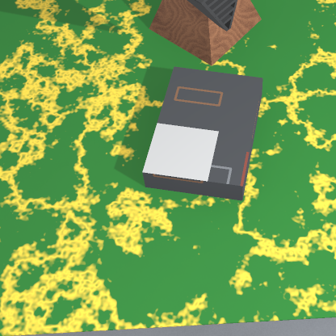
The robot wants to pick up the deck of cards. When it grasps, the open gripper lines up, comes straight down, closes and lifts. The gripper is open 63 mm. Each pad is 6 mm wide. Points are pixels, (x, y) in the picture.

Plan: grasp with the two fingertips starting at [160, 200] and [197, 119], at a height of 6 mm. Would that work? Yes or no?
No
